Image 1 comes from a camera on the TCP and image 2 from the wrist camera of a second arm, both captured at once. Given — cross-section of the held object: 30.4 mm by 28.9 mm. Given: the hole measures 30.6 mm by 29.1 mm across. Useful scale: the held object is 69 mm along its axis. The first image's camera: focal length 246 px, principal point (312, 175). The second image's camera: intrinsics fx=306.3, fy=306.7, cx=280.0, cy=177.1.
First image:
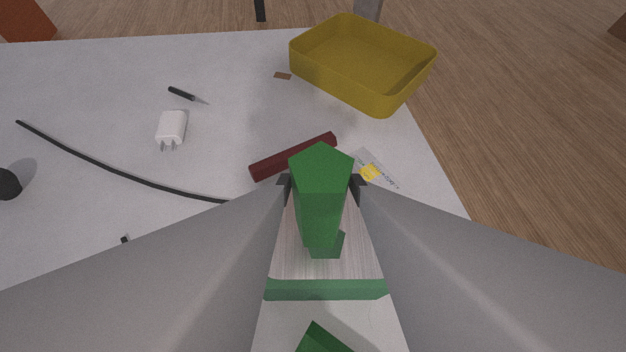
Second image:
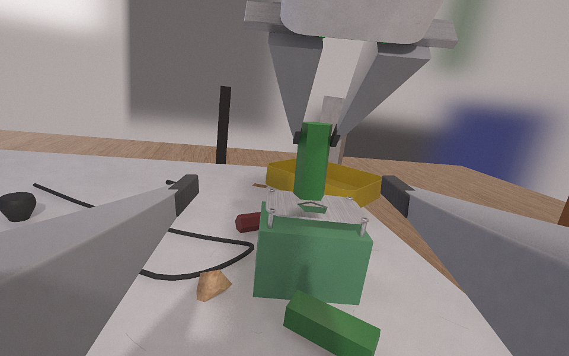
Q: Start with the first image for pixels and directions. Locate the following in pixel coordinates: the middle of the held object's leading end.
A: (318, 228)
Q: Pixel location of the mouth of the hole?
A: (324, 239)
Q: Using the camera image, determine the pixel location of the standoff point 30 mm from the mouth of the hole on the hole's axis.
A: (328, 223)
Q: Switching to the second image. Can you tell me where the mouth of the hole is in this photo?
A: (313, 207)
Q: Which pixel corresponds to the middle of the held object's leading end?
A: (309, 195)
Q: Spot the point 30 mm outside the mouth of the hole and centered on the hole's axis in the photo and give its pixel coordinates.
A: (317, 177)
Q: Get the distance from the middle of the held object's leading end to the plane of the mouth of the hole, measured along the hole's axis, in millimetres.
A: 9.7
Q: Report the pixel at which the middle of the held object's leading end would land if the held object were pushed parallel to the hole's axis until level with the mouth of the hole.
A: (307, 205)
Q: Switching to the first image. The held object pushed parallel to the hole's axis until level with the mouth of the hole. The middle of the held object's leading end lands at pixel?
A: (317, 233)
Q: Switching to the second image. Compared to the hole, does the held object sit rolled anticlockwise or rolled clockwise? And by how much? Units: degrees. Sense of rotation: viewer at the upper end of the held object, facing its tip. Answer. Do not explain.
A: 1° clockwise
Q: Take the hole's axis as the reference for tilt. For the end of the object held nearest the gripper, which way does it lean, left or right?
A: left
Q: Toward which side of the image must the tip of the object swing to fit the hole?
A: Left
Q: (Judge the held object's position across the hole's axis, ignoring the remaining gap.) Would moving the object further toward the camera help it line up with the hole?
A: Yes
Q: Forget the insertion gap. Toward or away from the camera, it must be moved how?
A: Toward the camera
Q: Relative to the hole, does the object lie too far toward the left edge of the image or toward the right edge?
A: It lies too far toward the left edge.
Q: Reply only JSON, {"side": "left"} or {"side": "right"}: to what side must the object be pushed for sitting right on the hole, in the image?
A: {"side": "right"}
